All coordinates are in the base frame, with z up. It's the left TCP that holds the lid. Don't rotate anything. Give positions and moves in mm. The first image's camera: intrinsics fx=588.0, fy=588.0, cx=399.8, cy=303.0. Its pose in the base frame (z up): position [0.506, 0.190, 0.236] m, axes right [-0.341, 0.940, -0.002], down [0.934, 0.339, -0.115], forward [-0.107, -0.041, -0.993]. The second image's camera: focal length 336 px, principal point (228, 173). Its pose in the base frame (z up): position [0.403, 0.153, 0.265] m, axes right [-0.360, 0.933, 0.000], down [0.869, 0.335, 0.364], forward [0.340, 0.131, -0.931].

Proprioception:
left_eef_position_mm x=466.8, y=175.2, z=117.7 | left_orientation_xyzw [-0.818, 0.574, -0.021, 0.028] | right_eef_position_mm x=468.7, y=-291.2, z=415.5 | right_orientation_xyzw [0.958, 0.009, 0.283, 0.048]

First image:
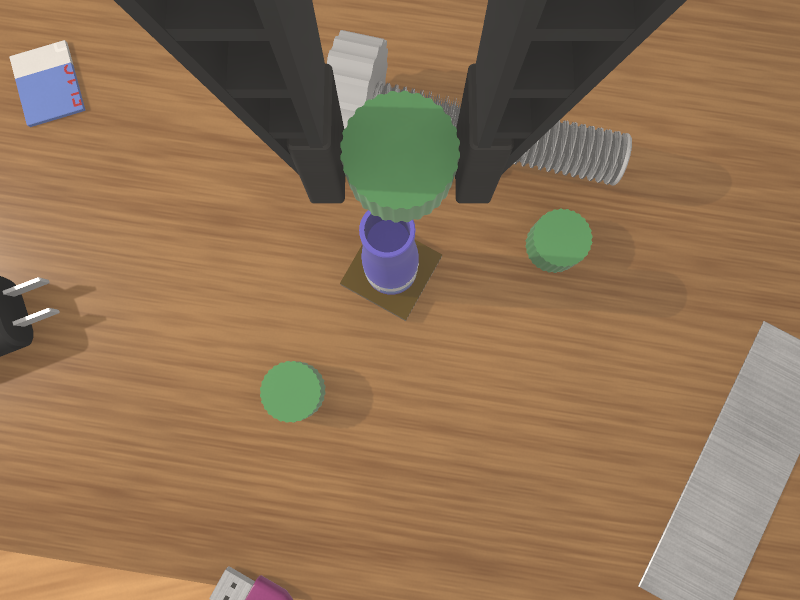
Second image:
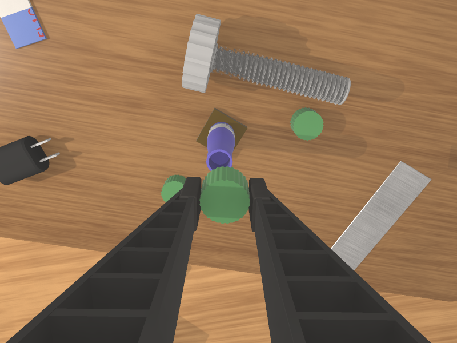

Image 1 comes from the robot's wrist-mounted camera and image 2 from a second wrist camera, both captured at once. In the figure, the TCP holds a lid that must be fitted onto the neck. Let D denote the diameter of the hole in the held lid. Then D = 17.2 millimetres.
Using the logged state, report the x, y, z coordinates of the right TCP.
x=468.7, y=-291.2, z=415.5
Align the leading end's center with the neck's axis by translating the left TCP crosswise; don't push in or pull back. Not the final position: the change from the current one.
x=3.6, y=-2.8, z=0.0
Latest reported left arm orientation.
[-0.818, 0.574, -0.021, 0.028]
